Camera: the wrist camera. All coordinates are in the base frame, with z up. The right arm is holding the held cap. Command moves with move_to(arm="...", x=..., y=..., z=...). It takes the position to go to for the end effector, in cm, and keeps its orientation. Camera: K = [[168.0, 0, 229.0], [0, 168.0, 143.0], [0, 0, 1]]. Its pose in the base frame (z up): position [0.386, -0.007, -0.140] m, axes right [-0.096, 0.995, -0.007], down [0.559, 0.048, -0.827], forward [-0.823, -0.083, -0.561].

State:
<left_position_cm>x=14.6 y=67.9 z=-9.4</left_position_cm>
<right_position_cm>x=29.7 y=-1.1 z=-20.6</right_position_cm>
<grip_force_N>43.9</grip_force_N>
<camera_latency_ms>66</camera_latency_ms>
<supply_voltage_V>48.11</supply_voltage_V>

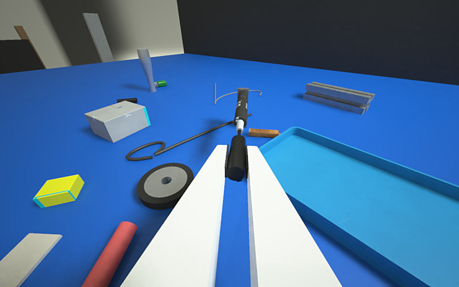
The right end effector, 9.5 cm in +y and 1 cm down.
move_to(arm="right", x=29.7, y=8.4, z=-21.6)

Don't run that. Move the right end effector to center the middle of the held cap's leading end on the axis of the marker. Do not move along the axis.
move_to(arm="right", x=29.7, y=-1.1, z=-21.3)
